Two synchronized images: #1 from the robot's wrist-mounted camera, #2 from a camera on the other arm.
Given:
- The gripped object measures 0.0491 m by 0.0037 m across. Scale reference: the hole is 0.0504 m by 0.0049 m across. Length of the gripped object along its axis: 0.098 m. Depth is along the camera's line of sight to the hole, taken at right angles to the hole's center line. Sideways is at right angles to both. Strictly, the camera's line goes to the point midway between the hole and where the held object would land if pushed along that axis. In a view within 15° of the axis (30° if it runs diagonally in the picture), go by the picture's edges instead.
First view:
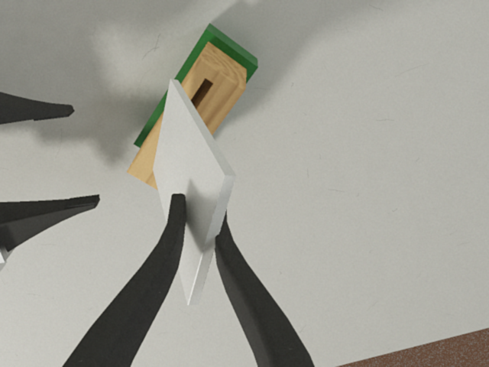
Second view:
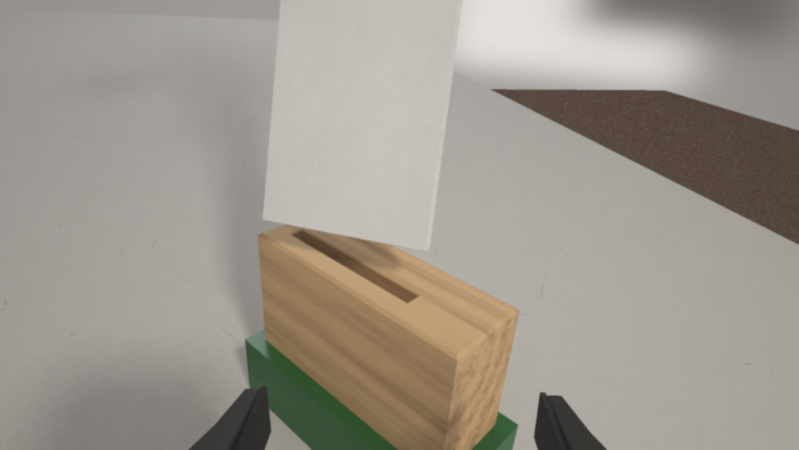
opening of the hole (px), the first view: [183, 119]
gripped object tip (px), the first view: [164, 126]
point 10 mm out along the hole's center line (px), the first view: [180, 125]
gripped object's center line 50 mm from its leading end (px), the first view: [182, 172]
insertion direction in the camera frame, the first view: [0.01, -0.49, 0.87]
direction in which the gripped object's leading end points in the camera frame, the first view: [-0.31, -0.49, 0.82]
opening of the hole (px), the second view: [349, 261]
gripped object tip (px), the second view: [341, 234]
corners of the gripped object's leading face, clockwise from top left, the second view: [262, 220], [270, 219], [429, 249], [424, 251]
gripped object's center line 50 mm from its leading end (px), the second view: [362, 43]
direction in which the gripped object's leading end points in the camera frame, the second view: [-0.12, 0.98, 0.15]
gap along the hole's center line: 13.0 mm
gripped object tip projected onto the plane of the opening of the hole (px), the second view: [341, 274]
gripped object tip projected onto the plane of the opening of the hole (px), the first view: [169, 117]
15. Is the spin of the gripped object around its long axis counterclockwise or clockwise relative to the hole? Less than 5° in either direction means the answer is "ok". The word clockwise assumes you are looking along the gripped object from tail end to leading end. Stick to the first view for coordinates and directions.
counterclockwise
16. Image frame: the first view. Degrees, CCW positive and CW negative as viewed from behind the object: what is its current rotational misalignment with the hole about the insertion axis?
19°
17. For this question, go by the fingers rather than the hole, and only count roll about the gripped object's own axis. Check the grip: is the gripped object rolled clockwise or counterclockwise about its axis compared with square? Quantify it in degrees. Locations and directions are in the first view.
clockwise, 16°
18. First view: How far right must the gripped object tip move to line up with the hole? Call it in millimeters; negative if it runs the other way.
7.1
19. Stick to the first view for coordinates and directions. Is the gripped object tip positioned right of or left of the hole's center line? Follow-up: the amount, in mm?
left, 7.1 mm
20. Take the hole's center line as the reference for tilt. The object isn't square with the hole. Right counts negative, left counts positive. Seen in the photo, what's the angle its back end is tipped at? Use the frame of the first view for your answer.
-17°
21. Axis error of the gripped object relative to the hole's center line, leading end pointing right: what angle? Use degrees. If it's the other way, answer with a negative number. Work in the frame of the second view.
-5
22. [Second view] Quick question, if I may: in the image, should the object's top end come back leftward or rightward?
It should come back 5° leftward.
